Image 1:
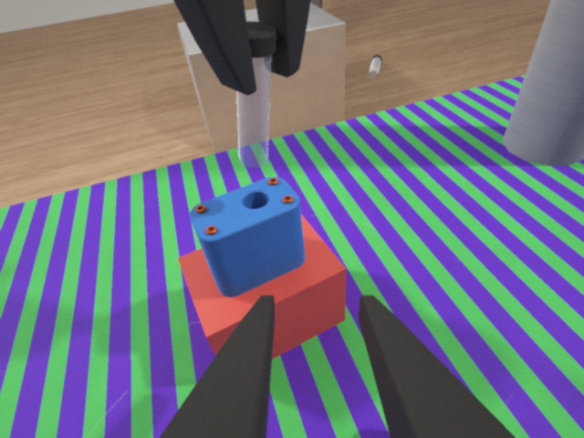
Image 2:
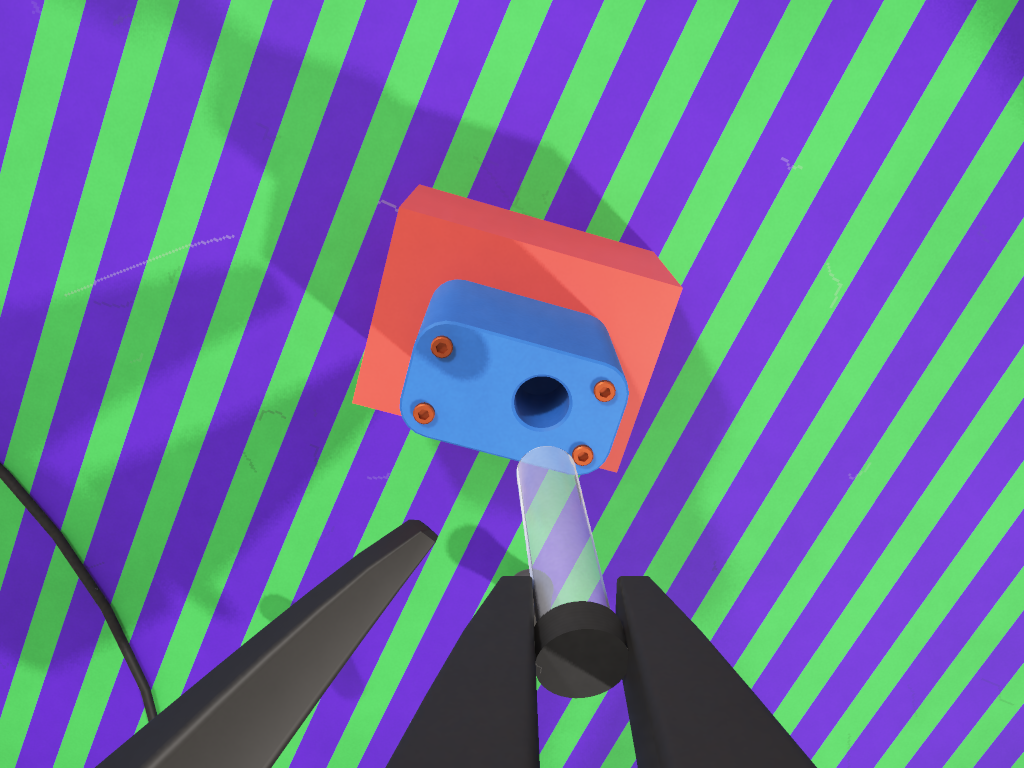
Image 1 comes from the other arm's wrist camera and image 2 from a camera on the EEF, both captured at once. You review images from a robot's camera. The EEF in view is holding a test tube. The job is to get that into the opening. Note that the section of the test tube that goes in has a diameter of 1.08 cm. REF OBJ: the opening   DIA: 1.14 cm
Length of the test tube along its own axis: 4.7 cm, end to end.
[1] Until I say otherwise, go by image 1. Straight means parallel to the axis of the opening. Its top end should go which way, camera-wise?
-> Away from the camera.

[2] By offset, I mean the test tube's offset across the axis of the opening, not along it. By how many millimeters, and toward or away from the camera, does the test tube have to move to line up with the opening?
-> 3.6 mm away from the camera.

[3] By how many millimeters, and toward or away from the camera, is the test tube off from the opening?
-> 3.6 mm toward the camera.

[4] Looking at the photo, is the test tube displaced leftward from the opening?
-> No
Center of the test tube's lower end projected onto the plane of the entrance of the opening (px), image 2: (541, 422)

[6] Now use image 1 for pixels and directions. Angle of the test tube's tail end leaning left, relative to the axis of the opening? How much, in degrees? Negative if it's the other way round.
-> -9
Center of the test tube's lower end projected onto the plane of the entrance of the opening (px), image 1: (261, 203)
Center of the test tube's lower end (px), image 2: (545, 468)
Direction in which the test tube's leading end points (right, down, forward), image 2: [-0.07, -0.48, 0.87]
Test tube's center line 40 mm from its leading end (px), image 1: (253, 53)
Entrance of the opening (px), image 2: (541, 403)
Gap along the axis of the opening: 22.5 mm
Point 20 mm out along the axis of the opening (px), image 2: (545, 441)
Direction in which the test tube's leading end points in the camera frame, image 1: [-0.08, 0.68, 0.73]
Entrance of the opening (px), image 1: (255, 199)
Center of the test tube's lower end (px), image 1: (253, 159)
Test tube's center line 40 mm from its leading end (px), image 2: (575, 627)
